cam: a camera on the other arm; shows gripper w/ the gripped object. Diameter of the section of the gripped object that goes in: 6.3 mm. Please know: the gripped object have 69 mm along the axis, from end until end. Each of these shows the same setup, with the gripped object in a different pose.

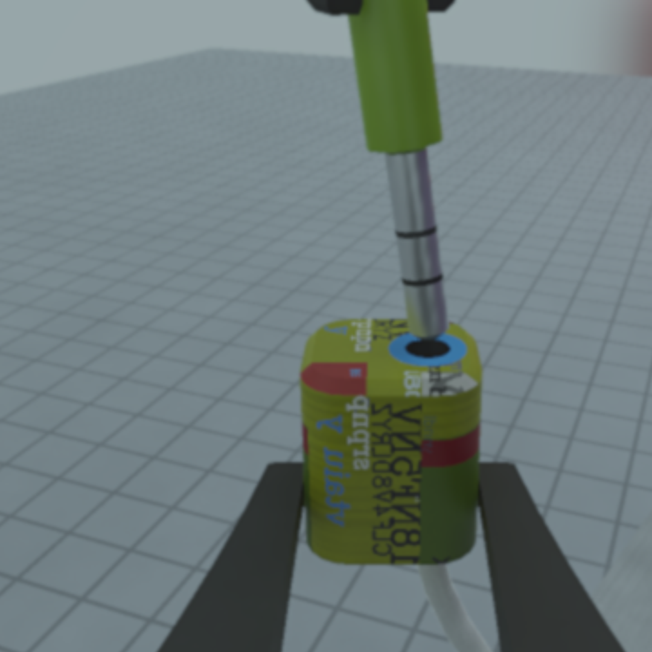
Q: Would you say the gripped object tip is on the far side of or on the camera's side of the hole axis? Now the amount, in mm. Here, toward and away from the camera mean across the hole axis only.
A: far side, 1 mm
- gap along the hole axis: 2 mm

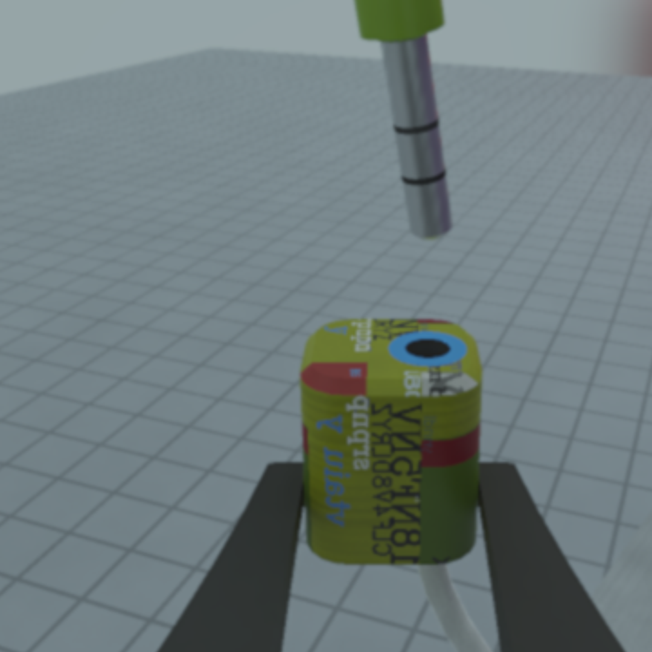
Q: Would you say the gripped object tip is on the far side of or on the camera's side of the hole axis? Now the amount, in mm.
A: camera's side, 2 mm
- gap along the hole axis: 19 mm

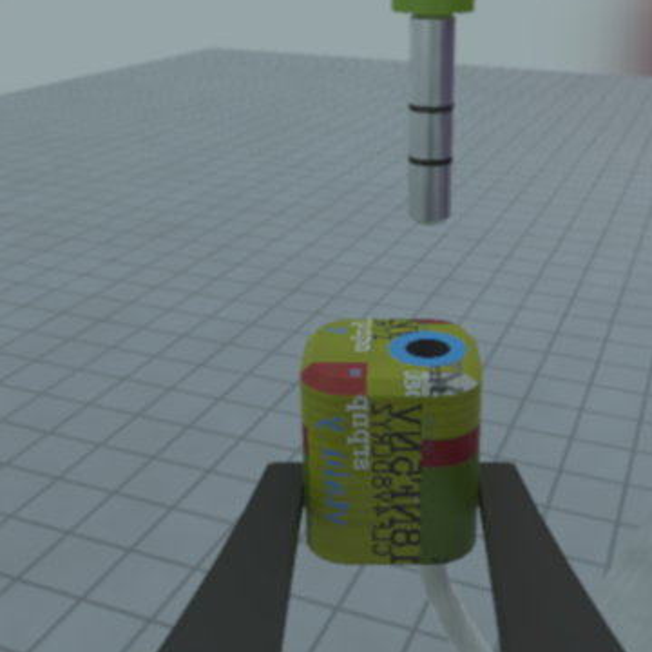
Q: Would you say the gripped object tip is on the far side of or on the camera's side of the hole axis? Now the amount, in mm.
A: 0 mm
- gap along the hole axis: 21 mm

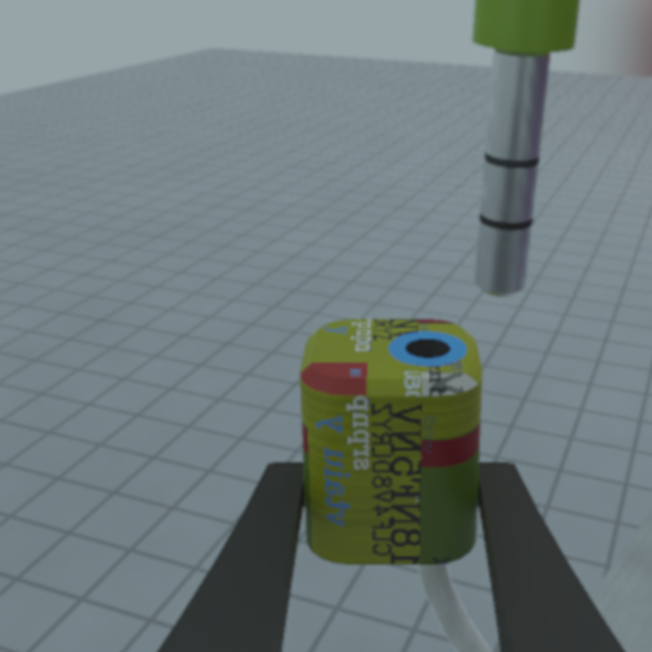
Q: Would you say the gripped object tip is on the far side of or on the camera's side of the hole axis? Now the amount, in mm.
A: camera's side, 23 mm
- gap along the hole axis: 19 mm

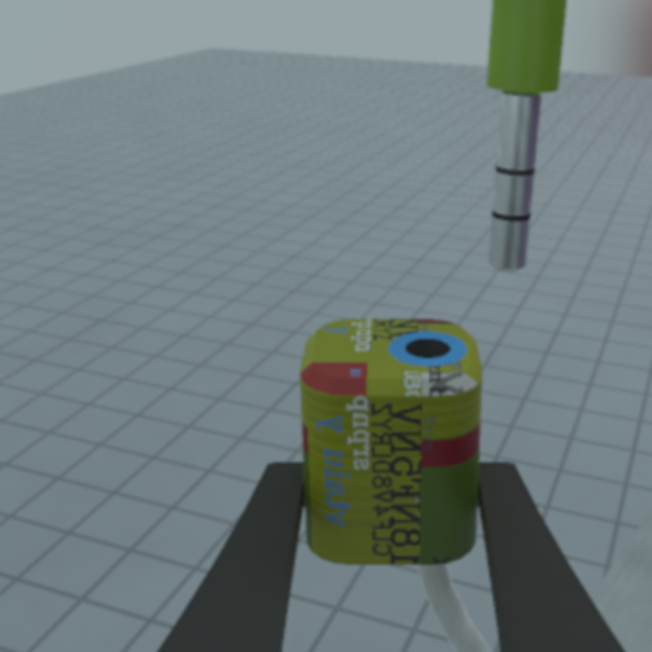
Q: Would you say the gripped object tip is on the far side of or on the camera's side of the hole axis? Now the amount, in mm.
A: far side, 16 mm
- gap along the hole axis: 8 mm

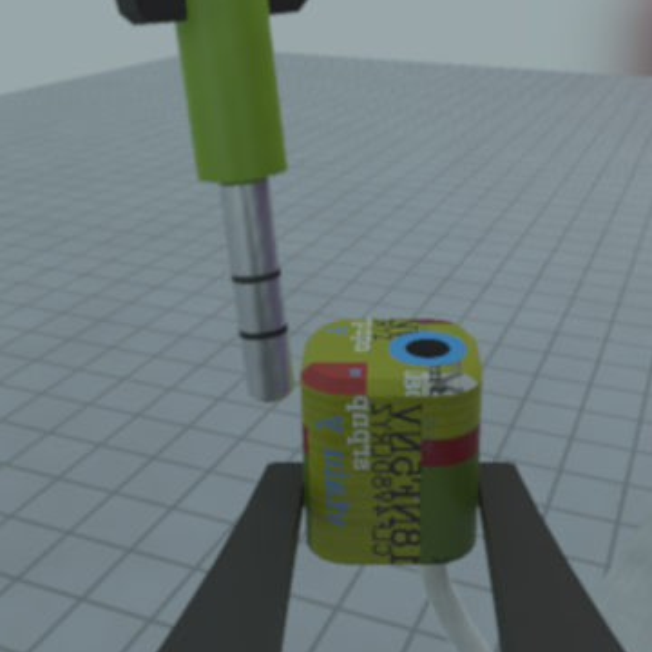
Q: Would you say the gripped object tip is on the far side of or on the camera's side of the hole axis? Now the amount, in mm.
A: camera's side, 19 mm
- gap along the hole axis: 3 mm

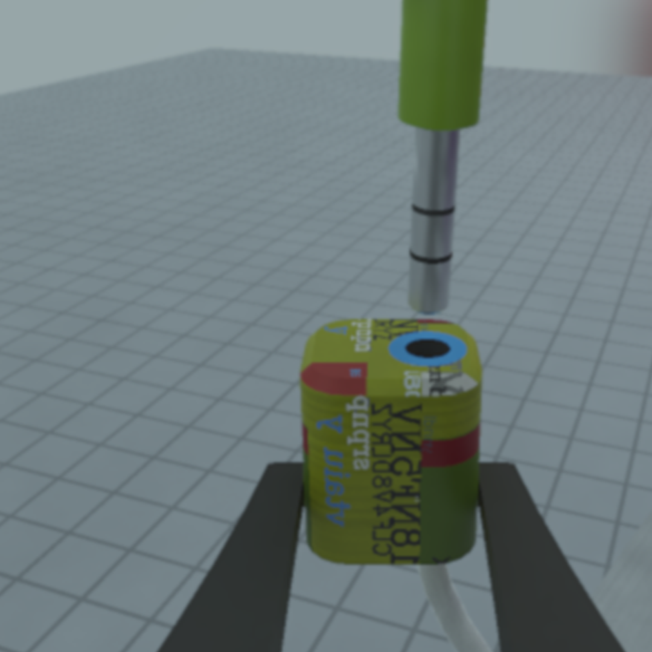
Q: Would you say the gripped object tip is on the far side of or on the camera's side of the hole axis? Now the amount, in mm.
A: 0 mm
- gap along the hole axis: 7 mm

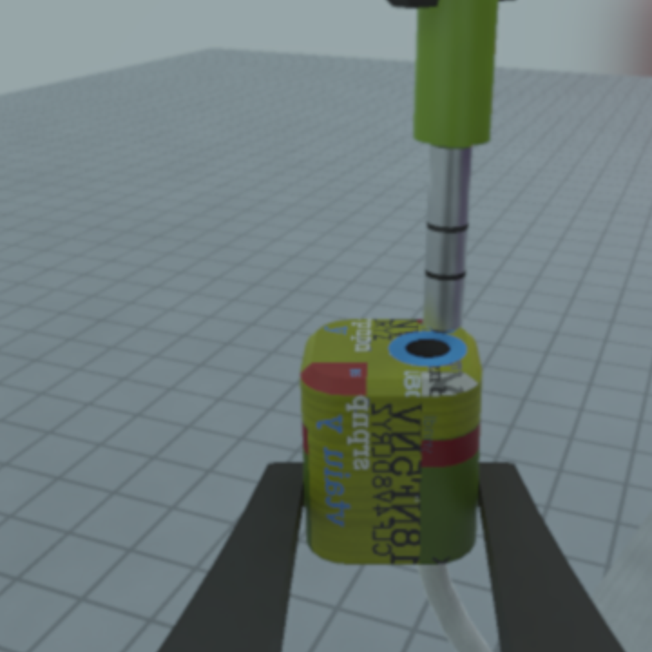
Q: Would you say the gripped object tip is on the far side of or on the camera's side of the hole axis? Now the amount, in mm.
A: far side, 3 mm
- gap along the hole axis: 2 mm
